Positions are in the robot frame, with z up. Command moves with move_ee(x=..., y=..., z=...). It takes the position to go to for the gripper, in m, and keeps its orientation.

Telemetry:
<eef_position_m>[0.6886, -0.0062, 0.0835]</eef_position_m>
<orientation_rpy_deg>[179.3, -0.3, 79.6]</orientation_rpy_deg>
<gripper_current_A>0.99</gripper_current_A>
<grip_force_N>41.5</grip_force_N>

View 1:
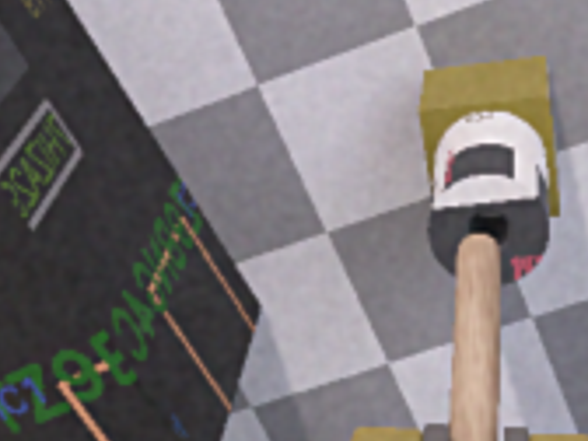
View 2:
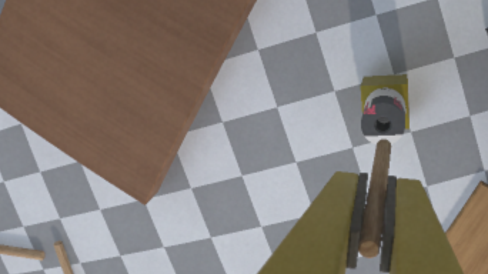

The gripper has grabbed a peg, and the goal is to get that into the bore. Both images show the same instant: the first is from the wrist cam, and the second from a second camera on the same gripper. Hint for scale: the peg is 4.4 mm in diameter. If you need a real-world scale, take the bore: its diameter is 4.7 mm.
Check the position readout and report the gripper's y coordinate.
-0.0062
